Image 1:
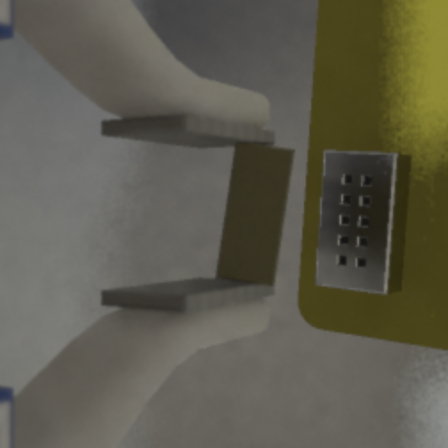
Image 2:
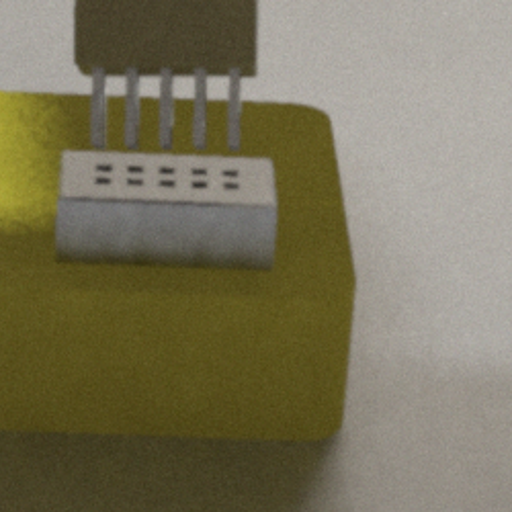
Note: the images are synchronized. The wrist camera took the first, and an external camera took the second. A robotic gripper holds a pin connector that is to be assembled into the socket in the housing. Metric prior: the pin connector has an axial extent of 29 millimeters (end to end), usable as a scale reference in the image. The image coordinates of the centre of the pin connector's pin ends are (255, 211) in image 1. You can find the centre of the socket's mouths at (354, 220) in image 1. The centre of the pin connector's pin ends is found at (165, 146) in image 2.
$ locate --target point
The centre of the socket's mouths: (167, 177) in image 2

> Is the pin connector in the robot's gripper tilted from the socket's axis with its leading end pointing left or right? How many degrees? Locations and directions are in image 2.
Right, 2 degrees

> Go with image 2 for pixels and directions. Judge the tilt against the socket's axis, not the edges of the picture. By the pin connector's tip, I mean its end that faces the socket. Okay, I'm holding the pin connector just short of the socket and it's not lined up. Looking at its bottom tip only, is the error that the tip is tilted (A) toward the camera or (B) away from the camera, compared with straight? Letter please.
A

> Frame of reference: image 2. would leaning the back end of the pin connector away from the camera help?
no

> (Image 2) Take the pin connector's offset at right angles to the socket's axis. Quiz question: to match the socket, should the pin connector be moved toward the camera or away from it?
Away from it

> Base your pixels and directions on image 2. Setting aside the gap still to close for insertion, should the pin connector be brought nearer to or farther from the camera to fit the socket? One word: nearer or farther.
farther

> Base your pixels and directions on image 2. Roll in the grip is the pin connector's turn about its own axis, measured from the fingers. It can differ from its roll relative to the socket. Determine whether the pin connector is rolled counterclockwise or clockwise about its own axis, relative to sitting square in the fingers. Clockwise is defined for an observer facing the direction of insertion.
Clockwise

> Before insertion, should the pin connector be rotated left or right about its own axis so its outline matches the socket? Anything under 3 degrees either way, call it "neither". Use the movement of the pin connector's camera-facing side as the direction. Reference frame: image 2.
Right
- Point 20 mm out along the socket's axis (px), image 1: (302, 222)
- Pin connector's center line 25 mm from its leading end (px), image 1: (255, 213)
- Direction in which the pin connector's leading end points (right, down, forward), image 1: [0.02, -0.01, 1.00]
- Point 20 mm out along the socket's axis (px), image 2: (175, 1)
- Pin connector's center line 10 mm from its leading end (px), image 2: (167, 49)
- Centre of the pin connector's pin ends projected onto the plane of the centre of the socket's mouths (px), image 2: (161, 230)
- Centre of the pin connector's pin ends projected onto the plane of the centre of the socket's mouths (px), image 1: (280, 211)

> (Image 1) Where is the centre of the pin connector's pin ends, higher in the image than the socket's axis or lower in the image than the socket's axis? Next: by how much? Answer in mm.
Higher, 1.8 mm

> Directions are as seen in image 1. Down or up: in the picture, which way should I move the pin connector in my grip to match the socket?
down

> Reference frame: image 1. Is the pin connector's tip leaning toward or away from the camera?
It's leaning away from the camera.

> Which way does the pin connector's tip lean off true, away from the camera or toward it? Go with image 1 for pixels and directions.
Away
